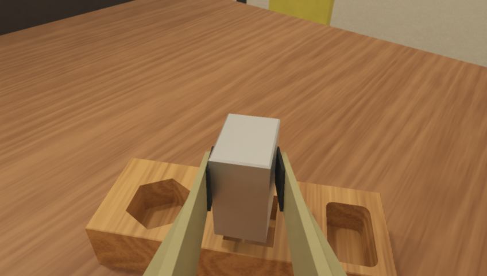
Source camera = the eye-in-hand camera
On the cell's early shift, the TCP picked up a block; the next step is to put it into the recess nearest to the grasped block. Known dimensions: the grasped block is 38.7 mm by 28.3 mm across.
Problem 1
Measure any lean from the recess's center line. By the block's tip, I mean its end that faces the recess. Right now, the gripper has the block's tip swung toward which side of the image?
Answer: Right

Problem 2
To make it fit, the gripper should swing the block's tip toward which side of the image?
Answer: Left

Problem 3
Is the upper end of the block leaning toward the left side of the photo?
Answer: Yes

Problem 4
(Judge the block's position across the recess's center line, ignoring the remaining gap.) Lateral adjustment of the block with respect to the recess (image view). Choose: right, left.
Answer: Right

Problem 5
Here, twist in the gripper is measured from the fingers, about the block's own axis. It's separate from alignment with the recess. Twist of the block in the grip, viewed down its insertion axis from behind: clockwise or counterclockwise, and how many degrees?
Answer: Clockwise 11°

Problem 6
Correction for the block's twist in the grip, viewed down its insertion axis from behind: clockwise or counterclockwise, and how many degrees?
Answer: Counterclockwise 11°

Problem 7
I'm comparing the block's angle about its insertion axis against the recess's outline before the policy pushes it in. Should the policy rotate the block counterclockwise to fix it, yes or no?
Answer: Yes.

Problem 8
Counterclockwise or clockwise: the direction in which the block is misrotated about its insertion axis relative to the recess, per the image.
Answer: clockwise

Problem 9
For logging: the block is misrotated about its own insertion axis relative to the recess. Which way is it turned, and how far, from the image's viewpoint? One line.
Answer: clockwise 2 degrees

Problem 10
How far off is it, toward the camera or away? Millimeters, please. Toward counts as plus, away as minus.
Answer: +4.7 mm
